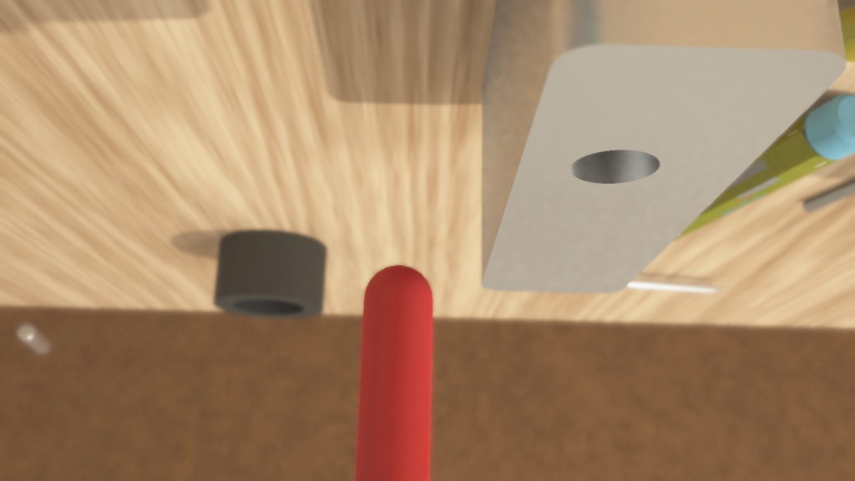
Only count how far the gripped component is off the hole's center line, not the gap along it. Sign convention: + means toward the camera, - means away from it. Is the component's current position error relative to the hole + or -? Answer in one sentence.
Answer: The error is -.

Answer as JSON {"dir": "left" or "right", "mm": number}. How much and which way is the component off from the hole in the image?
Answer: {"dir": "left", "mm": 27}
